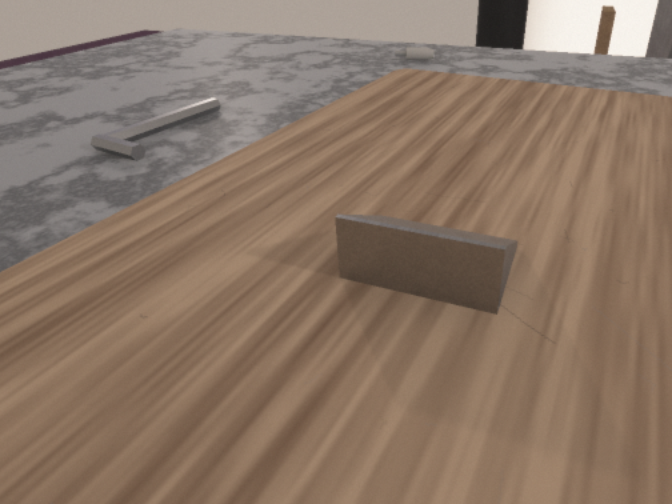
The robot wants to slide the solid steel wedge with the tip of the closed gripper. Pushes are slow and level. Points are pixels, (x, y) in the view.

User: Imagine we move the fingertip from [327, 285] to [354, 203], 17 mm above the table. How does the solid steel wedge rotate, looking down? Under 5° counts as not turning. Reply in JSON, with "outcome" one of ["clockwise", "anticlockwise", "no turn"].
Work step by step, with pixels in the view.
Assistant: In the view, it goes mostly up.
The center of mass is at [428, 249]. Projected to the push's height, it's at [429, 228].
The push's line passes left of the center of mass.
Pushing up, left of the center of mass, turns it clockwise.
Answer: {"outcome": "clockwise"}
